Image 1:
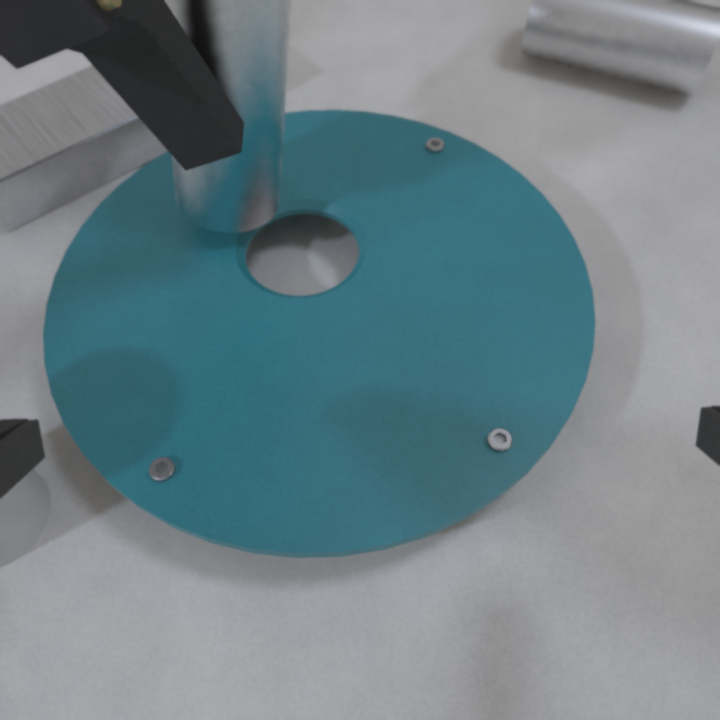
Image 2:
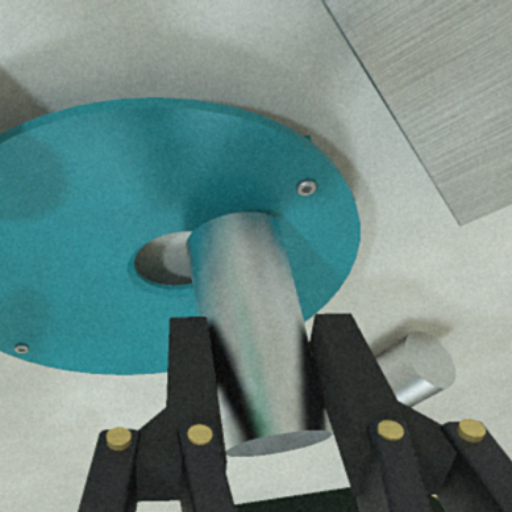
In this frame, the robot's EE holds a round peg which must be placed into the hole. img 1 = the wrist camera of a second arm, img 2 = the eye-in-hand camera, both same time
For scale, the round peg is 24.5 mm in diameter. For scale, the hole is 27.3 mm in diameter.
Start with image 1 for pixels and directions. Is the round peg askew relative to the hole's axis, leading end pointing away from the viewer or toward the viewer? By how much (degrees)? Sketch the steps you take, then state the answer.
If it were straight, the round peg would be seen about 47° from end-on
It's seen about 50° from end-on
Its rear end leans 50 - 47 = 3° away from the viewer, so its leading end points toward the viewer
=> toward, 3°
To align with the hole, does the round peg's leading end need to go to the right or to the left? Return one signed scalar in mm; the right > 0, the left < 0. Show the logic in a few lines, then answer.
Leading end at (228, 197), hole at (301, 245)
Gap along the axis ≈ 4.5 mm
Pushed straight in, it lands at (231, 211)
Its miss has a component of 62.3 px to the left
Scale that way ≈ 4.15 px/mm
Offset = 62.3 / 4.15 = 15.0 mm
=> 15.0
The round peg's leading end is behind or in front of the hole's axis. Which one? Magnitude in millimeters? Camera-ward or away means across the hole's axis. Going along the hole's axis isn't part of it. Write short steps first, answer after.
Image 1: leading end at (228, 197), hole at (301, 245)
Image 2: leading end at (232, 237), hole at (182, 266)
Let g be the gap along the axis, d the offset away from image 1's camera, and s the offset to the right in image 1
s ≈ -15.0 mm
In image 1 it looks 13.3 mm out along the axis: 0.67 g + 0.74 d + 0.05 s = 13.3
In image 2 it looks 13.7 mm across the axis (right is positive): 1.0 d + 0.08 s = 13.7
Solving: g = 4.5 mm, d = 14.9 mm
=> behind, 14.9 mm
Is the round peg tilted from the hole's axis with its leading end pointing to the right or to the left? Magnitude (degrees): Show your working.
Leading end at (228, 197)
30 mm back along its center line: (226, 81)
If it were straight, that would be at (201, 87)
The difference has a component of 25.4 px to the right
At about 4.96 px/mm, that's 25.4 / 4.96 = 5.1 mm
Its rear end leans asin(5.1 / 30) = 10° that way, so its leading end points to the left
=> left, 10°
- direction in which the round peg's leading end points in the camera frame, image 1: [-0.15, 0.59, 0.79]
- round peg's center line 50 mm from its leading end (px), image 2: (273, 426)
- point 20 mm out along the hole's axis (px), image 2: (188, 326)
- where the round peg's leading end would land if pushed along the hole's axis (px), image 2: (230, 224)
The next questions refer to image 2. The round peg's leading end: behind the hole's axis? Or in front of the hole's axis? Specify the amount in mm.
in front, 15.5 mm
